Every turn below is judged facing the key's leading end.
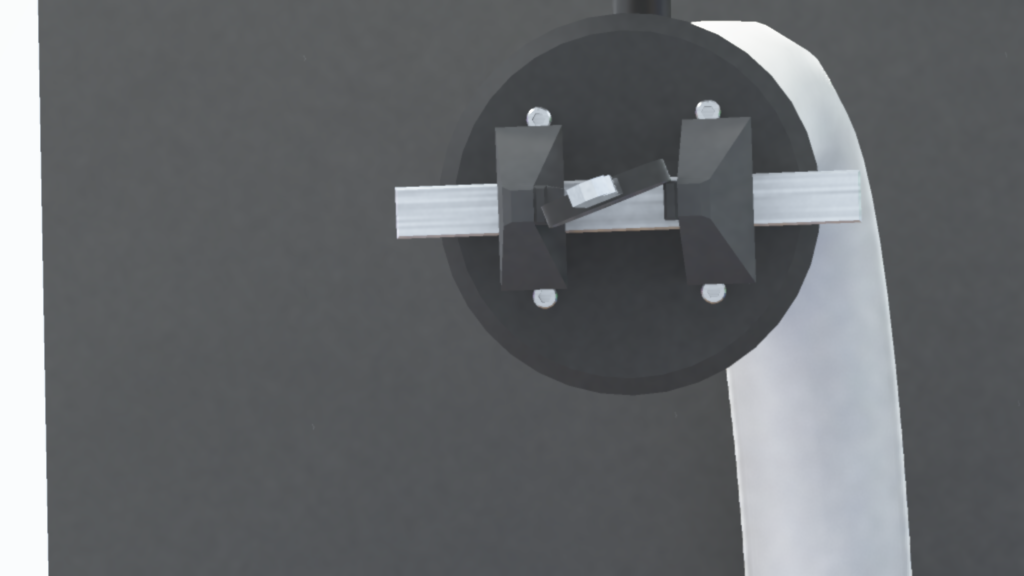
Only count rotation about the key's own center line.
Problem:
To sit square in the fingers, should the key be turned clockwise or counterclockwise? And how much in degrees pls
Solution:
Clockwise, 20°
